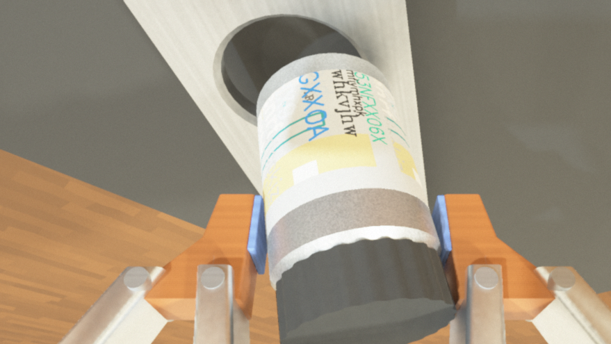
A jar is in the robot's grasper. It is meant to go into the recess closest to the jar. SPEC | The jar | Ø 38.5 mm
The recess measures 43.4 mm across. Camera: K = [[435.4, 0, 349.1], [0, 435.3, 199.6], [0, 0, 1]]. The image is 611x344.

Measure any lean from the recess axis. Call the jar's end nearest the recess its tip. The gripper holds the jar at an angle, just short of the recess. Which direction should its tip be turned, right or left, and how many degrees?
Right, 10 degrees

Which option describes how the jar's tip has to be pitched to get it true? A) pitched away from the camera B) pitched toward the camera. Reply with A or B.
B

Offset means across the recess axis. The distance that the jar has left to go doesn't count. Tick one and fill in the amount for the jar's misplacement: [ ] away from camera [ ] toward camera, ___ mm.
Toward camera, 1.8 mm

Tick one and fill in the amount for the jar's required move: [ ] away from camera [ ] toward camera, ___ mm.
Away from camera, 1.8 mm

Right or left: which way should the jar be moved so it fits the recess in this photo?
left
